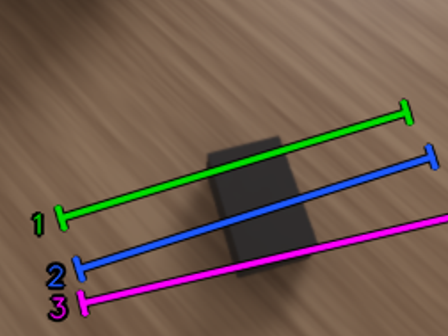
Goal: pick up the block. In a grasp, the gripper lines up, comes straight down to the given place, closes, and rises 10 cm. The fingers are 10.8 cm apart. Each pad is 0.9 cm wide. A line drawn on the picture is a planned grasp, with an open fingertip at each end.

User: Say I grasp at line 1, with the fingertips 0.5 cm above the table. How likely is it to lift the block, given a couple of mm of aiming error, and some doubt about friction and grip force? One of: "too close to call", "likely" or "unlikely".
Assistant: likely
